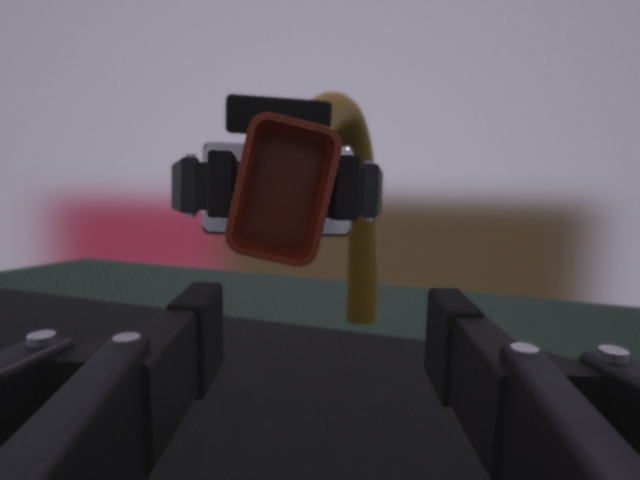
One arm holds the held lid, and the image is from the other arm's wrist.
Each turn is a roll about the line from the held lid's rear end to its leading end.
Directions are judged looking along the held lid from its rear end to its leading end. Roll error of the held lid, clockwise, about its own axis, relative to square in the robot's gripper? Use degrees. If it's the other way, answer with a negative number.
-12
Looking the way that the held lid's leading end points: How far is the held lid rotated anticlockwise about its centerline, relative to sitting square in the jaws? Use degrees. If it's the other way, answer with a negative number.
12
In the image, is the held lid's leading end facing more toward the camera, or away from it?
Toward
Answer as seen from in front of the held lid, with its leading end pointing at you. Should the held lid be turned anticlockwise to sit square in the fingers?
Yes
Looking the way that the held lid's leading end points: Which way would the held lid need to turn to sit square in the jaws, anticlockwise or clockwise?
Clockwise
